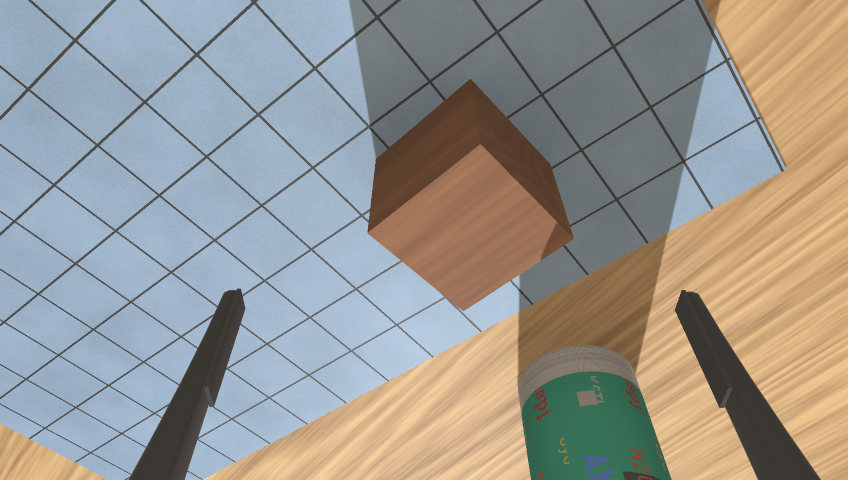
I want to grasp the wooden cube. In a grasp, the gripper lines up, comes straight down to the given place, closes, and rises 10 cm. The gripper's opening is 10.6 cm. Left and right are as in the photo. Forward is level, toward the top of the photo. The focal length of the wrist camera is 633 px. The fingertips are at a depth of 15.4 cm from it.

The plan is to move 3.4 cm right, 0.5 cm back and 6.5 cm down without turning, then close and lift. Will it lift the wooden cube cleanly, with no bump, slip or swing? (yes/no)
no

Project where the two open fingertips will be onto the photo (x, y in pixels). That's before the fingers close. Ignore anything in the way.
(392, 177) and (712, 179)

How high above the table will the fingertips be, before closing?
1.4 cm

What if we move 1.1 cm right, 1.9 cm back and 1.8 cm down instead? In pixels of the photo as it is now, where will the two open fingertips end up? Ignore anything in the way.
(308, 304) and (680, 305)

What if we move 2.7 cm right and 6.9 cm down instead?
(372, 156) and (692, 158)

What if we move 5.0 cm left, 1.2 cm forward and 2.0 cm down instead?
(60, 212) and (471, 214)

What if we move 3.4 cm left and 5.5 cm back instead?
(159, 435) and (517, 435)

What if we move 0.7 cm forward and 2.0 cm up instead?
(216, 339) and (715, 341)

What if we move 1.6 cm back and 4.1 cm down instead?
(281, 245) and (623, 246)
